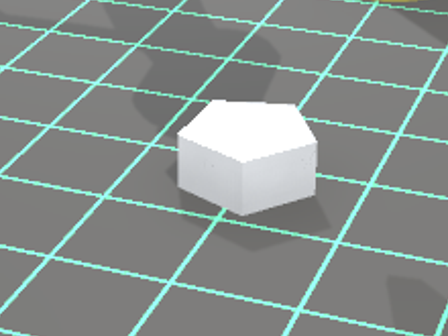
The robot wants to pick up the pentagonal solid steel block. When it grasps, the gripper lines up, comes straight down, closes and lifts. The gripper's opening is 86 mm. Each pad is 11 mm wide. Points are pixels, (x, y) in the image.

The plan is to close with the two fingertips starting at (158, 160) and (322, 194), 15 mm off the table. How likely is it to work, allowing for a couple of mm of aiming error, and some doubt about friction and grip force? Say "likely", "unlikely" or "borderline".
borderline
